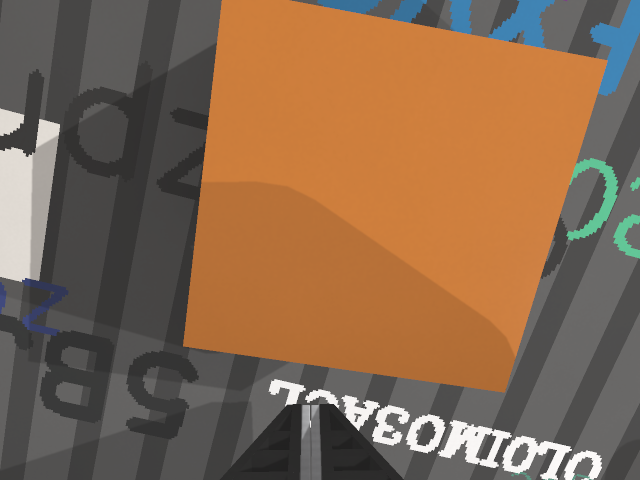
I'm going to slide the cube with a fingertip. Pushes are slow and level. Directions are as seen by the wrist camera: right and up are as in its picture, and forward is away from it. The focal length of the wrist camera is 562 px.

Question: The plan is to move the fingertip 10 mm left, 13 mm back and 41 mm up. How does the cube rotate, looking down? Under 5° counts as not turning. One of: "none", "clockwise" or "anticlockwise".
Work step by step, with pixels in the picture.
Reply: The push goes from [310, 428] to [263, 257].
In the picture, it goes mostly up.
The center of mass is at [363, 178]. Projected to the push's height, it's at [361, 174].
The push's line passes left of the center of mass.
Pushing up, left of the center of mass, turns it clockwise.
Answer: clockwise
